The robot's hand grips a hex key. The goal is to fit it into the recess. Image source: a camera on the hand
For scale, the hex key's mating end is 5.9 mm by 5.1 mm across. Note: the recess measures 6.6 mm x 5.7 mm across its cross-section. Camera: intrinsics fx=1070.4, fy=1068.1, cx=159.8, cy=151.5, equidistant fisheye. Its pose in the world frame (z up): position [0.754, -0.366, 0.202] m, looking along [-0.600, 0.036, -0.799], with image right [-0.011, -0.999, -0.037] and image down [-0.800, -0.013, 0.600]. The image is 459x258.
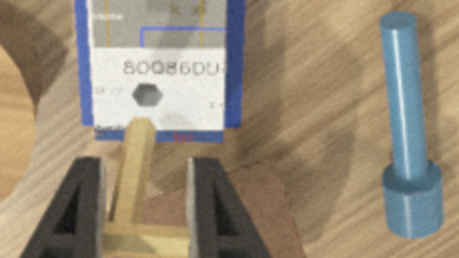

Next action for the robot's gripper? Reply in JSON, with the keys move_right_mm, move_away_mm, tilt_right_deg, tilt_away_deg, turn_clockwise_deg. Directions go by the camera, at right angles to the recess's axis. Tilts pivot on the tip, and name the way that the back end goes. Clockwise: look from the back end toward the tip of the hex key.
{"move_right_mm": 0.6, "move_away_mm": -0.9, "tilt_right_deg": 3, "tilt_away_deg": 0, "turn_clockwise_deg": -1}
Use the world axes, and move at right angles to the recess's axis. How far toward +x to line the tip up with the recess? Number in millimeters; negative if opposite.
0.9
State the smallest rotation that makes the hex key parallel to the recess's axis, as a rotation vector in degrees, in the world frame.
[3, 0, 0]
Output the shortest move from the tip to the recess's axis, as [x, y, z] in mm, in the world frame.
[0.9, -0.7, 0.0]
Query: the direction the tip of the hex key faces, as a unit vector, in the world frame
[0.00, -0.05, -1.00]
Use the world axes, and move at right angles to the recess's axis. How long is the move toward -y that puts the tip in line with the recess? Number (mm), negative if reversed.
0.7
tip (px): [141, 126]
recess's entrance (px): [147, 95]
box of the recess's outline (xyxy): [131, 83, 162, 107]
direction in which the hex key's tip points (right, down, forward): [0.09, -0.60, 0.79]
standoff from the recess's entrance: 9.6 mm
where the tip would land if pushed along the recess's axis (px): [144, 98]
